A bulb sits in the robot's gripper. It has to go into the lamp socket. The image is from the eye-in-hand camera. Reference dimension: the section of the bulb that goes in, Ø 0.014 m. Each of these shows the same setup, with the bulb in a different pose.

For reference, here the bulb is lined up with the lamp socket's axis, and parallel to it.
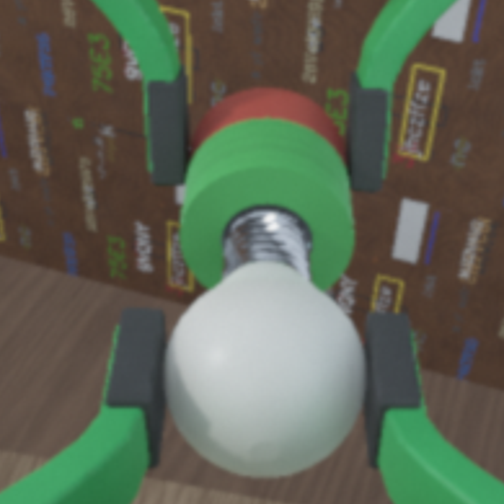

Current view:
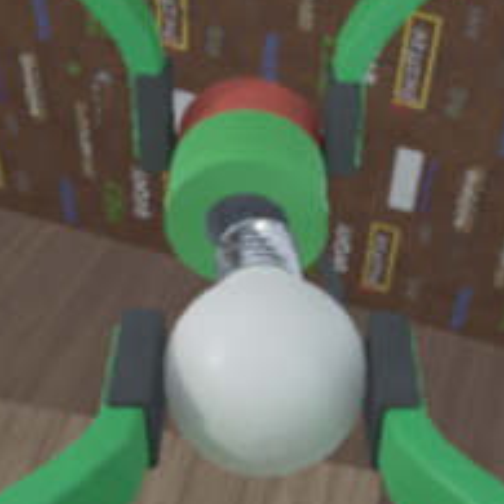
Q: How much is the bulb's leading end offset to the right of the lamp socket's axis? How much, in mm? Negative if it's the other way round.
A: 2

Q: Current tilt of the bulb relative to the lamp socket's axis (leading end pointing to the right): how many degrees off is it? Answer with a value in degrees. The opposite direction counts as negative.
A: -3
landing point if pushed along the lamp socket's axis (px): (259, 209)
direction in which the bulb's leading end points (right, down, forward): [-0.10, -0.64, 0.76]

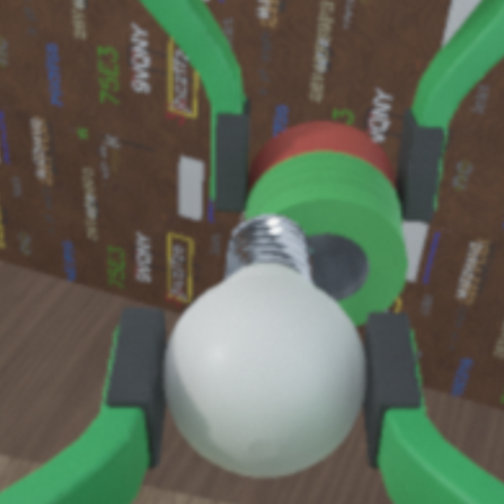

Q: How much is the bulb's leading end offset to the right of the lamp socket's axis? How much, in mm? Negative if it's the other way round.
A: -9

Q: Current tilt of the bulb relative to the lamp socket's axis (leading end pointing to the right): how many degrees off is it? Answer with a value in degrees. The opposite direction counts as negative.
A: 0
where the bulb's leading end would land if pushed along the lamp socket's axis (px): (270, 238)
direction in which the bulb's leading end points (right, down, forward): [-0.04, -0.67, 0.74]

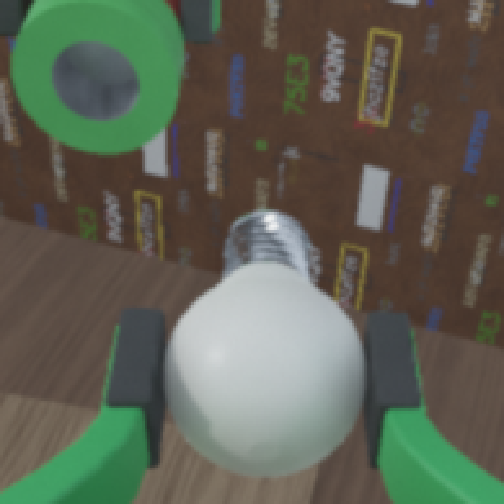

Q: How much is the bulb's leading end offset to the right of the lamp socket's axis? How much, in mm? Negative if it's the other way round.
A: 32

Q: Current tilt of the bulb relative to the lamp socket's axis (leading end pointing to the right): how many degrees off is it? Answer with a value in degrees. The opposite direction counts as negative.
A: 0
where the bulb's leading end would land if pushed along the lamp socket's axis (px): (268, 149)
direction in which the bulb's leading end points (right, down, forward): [-0.05, -0.69, 0.72]

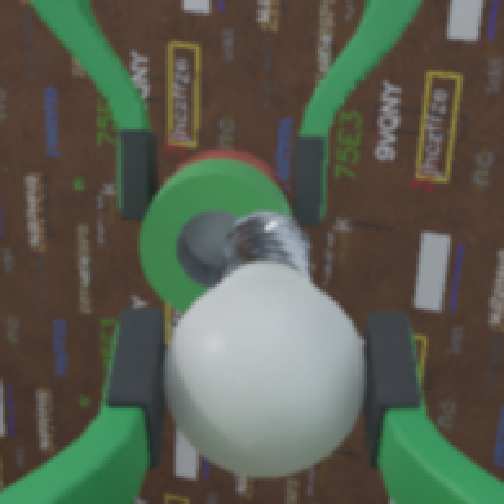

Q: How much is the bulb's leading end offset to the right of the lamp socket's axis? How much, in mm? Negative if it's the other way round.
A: 10

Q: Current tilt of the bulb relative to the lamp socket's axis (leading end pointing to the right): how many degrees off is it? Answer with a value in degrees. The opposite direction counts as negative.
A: 0
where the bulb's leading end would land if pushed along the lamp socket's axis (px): (269, 215)
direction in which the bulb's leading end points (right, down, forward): [-0.05, -0.69, 0.72]

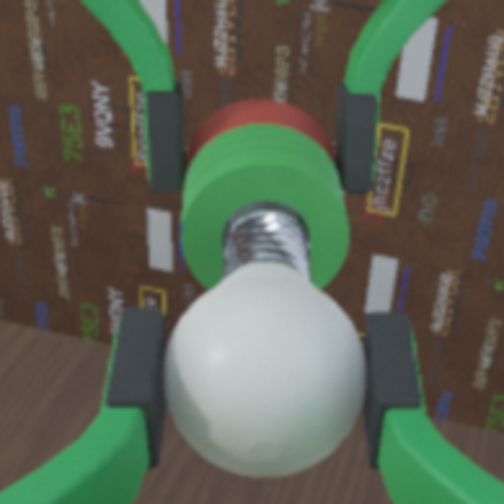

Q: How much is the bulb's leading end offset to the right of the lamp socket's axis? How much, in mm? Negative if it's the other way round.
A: 0

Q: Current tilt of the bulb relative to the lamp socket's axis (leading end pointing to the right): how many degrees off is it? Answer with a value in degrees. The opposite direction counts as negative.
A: 3
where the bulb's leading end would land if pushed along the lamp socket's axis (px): (266, 227)
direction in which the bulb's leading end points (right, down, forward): [-0.05, -0.69, 0.72]

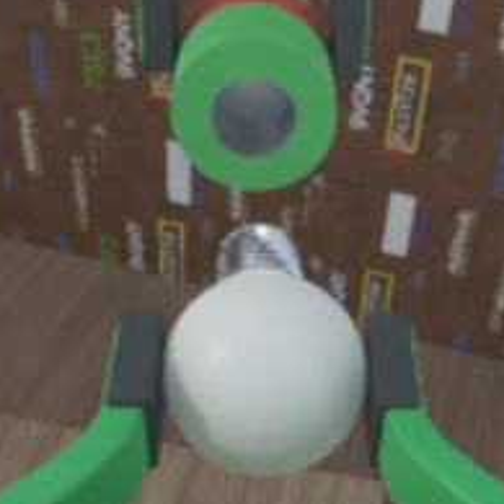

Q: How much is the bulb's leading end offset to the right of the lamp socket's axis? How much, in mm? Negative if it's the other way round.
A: 1

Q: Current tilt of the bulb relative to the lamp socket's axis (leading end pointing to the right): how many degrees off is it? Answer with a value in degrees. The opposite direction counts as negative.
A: -2
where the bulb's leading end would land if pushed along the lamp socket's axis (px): (259, 189)
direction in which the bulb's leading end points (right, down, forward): [-0.10, -0.61, 0.79]

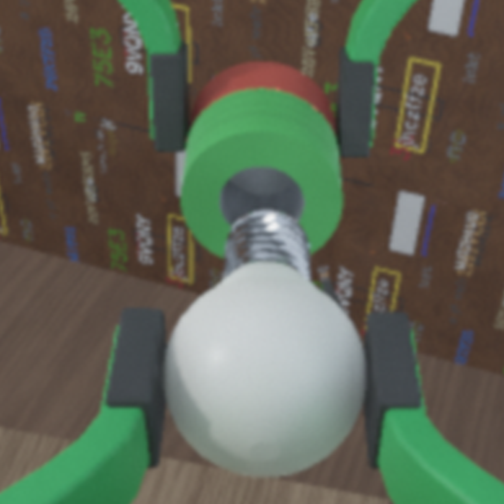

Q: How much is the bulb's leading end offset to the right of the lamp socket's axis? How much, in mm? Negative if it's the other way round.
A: 1

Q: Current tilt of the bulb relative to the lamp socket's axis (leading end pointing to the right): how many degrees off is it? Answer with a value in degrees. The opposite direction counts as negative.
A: 0
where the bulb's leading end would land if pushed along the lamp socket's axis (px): (268, 194)
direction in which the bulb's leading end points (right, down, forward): [-0.05, -0.69, 0.72]
